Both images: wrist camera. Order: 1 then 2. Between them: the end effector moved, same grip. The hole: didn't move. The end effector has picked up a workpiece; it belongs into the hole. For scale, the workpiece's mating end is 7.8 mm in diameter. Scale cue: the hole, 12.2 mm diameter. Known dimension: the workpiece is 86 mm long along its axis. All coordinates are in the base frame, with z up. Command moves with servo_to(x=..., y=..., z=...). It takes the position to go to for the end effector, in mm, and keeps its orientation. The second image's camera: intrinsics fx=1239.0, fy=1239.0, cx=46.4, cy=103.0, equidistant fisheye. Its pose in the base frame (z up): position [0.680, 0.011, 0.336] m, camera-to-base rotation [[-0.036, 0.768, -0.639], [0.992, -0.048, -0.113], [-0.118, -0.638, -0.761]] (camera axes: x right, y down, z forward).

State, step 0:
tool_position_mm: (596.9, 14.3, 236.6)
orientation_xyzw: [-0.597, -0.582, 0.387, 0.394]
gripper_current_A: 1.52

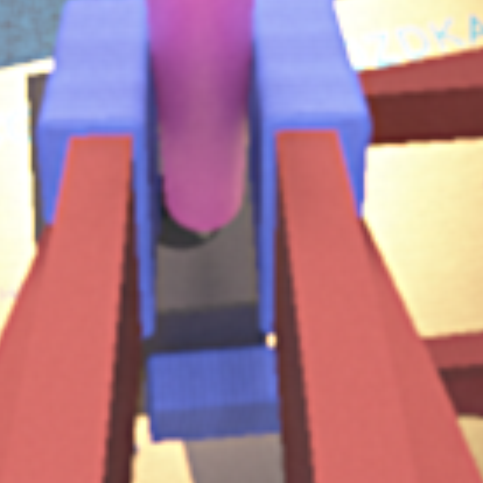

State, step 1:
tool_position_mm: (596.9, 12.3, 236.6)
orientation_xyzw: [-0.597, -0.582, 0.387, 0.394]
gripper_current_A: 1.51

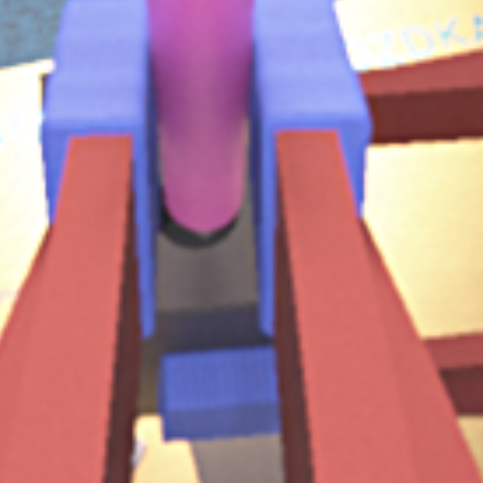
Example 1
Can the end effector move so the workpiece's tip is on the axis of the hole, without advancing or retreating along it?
servo_to(x=592.8, y=11.2, z=237.4)
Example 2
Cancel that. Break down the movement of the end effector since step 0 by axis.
(0.0, -2.0, 0.0)
